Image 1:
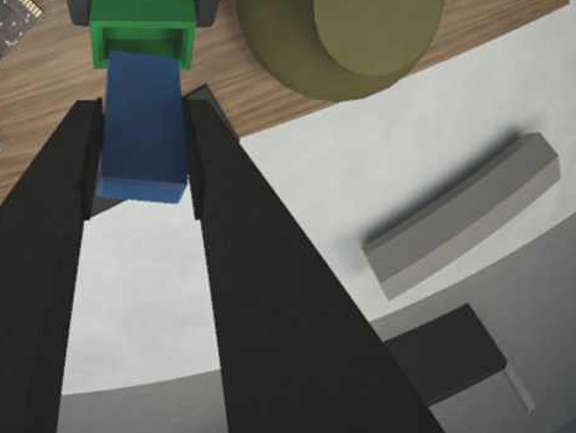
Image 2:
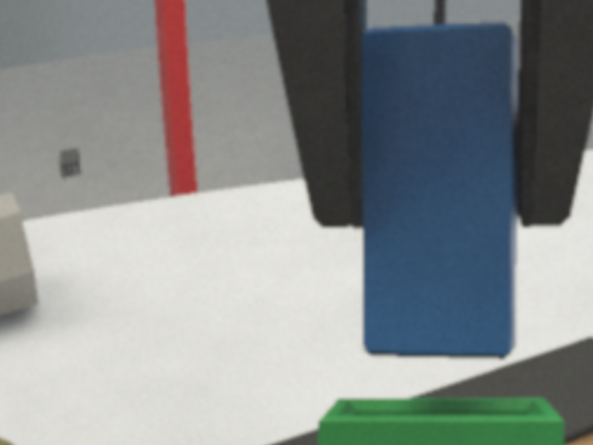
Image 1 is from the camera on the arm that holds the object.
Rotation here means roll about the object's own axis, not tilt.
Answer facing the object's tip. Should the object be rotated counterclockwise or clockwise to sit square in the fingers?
clockwise
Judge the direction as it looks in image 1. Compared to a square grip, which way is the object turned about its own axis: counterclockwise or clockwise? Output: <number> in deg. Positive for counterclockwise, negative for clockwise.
-10.4
